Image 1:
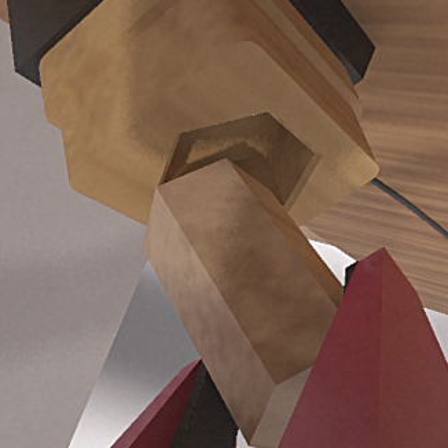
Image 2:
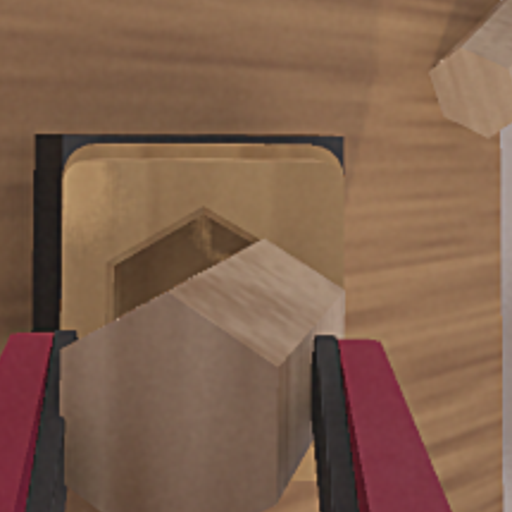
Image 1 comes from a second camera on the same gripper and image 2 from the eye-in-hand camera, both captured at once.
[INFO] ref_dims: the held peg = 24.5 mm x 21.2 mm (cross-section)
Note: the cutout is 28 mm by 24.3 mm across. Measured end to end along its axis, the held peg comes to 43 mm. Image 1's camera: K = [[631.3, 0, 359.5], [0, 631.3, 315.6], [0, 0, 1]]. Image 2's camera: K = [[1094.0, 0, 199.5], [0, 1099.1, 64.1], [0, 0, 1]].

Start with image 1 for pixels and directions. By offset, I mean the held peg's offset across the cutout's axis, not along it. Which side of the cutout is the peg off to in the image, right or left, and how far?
Left, 7.2 mm
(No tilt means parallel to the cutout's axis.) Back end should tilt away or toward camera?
away
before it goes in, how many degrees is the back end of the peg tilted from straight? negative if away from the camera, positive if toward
+9°
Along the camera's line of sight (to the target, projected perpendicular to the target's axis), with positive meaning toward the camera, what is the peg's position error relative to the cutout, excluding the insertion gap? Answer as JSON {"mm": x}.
{"mm": -3.3}
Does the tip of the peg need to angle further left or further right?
Further right
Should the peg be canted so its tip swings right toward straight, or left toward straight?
Right
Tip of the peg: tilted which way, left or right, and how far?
13° to the left
